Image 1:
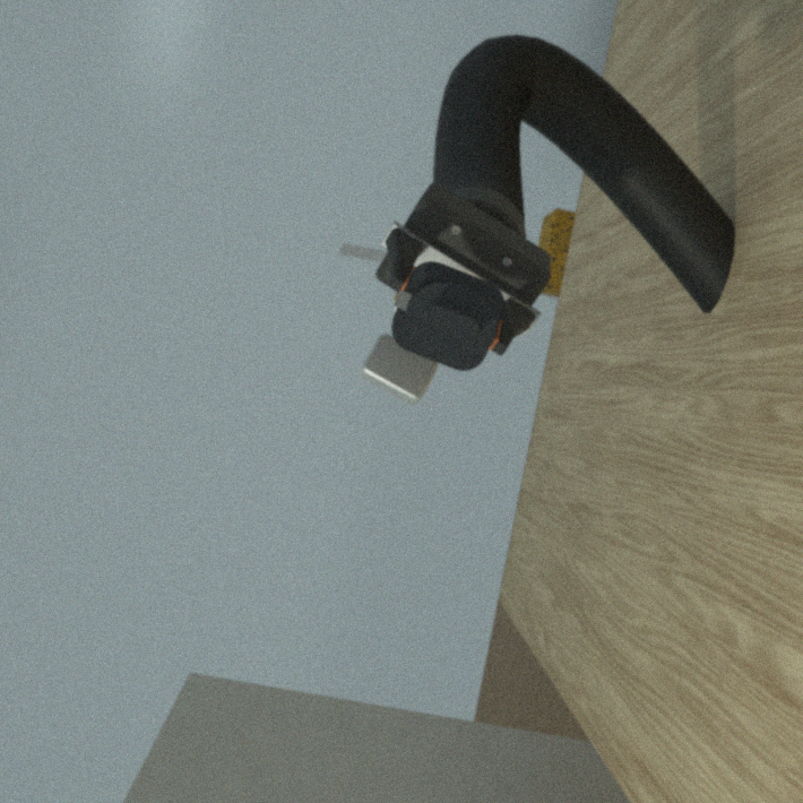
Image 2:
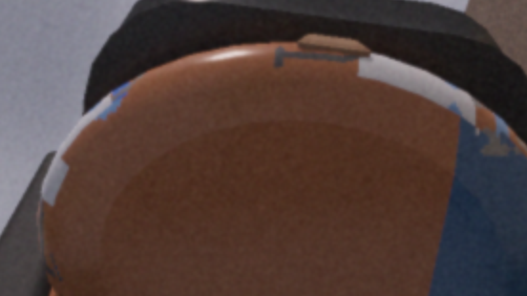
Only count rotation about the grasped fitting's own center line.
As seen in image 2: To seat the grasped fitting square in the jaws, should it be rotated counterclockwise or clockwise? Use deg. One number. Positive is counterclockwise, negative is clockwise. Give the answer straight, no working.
10.3
